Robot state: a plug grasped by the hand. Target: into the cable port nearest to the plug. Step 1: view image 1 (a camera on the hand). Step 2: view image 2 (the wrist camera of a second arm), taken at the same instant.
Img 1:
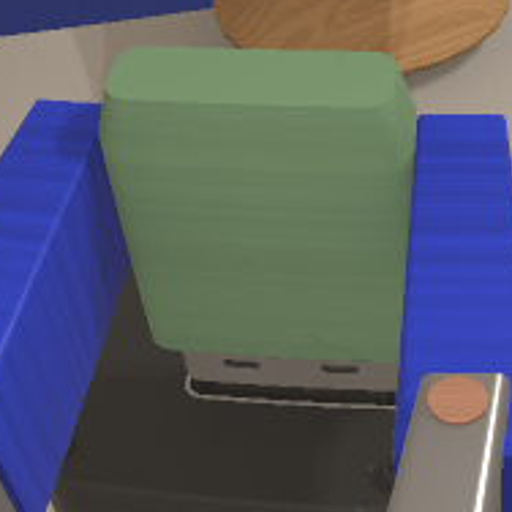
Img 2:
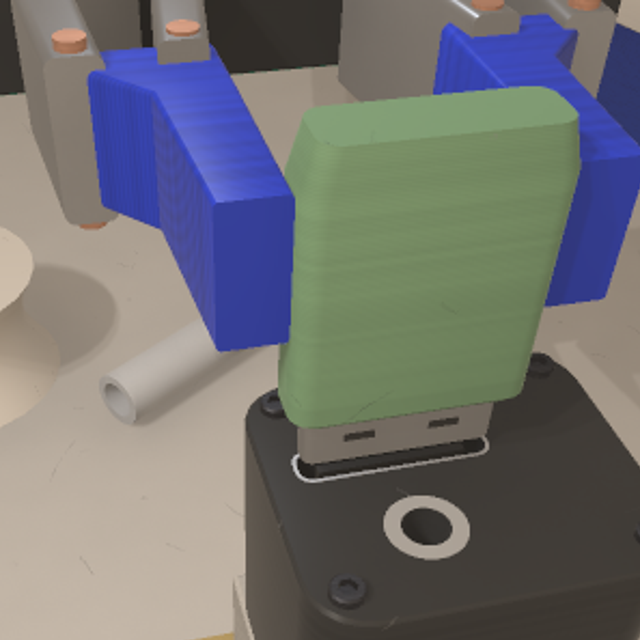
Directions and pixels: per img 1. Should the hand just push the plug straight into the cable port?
Yes. It's lined up and straight, so guide it straight in.
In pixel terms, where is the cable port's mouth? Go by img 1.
(297, 385)
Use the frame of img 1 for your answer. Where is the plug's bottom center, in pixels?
(296, 373)
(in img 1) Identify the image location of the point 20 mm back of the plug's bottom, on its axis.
(278, 266)
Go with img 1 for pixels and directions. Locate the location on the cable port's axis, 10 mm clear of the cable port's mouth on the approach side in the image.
(289, 336)
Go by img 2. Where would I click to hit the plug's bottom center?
(392, 440)
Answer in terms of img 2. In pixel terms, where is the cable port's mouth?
(391, 453)
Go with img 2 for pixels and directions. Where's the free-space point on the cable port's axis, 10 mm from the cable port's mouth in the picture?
(399, 400)
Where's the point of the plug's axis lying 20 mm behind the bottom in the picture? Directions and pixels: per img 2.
(409, 325)
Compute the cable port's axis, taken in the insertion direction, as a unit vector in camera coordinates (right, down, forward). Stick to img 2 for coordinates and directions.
[-0.01, 0.68, 0.73]
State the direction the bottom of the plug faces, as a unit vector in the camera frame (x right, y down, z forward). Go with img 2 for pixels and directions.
[-0.01, 0.69, 0.73]
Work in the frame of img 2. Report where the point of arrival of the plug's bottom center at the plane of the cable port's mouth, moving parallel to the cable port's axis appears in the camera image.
(390, 453)
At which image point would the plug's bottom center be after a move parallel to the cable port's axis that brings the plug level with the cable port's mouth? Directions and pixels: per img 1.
(298, 385)
